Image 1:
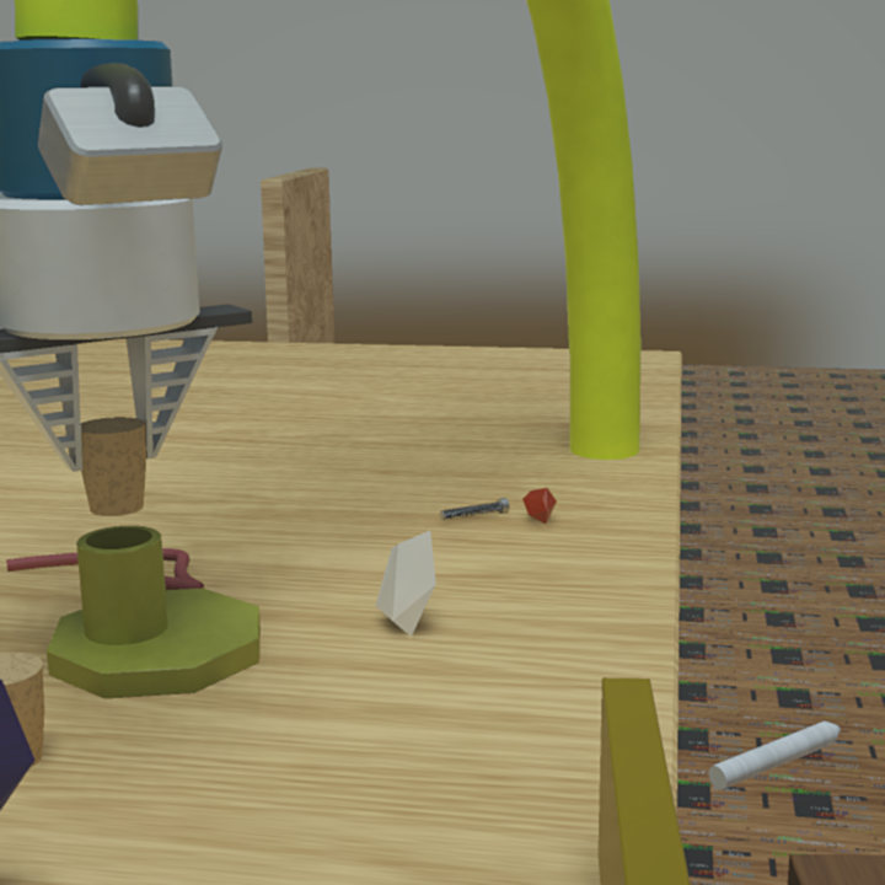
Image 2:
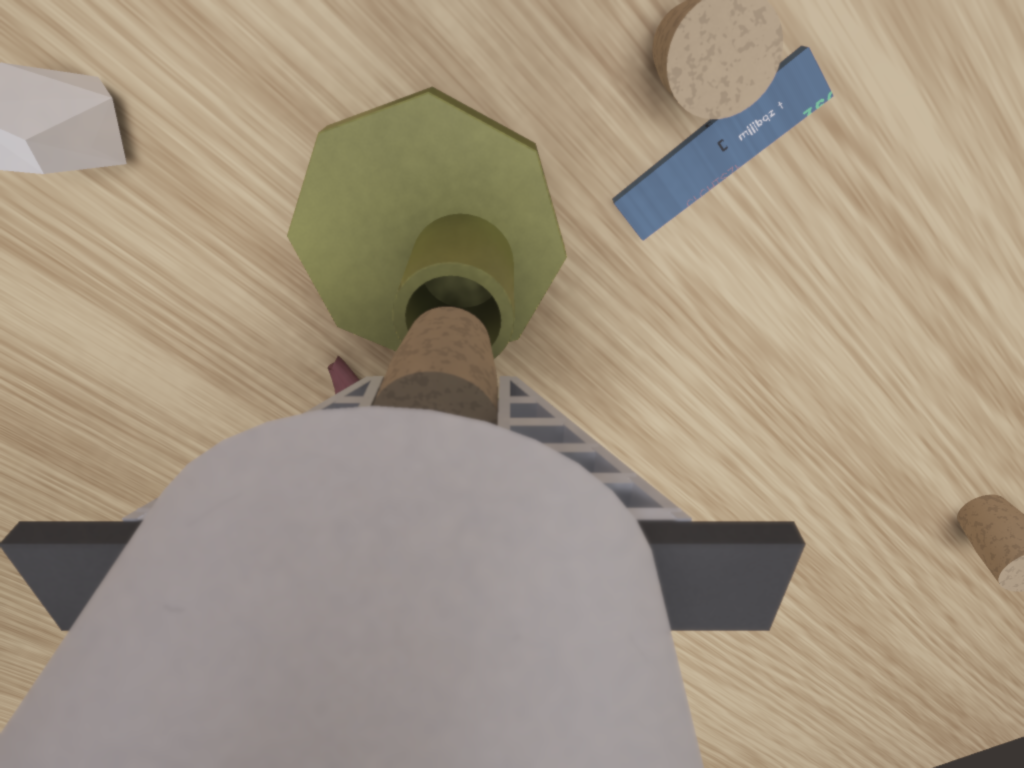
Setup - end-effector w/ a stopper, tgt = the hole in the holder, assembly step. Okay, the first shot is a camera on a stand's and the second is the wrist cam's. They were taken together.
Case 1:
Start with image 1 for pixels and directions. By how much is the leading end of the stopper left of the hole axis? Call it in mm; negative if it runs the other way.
-0.1
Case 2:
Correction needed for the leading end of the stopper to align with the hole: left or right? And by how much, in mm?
left, 0.1 mm
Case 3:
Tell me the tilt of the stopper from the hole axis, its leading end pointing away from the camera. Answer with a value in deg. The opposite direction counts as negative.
0
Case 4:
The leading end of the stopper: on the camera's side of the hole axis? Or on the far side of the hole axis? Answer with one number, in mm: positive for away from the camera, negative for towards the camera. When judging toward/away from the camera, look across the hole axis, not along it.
0.0
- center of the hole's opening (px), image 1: (119, 538)
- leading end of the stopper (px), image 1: (116, 508)
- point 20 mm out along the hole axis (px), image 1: (115, 495)
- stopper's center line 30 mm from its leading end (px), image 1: (111, 442)
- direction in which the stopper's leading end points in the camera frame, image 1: [0.01, 0.96, 0.26]
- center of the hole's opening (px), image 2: (453, 320)
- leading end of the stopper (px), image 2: (449, 343)
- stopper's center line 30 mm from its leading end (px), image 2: (438, 405)
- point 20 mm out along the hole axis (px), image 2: (447, 354)
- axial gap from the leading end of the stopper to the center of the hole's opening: 14.1 mm
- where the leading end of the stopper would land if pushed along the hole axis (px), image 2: (453, 320)
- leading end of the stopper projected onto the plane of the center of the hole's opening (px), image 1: (119, 538)
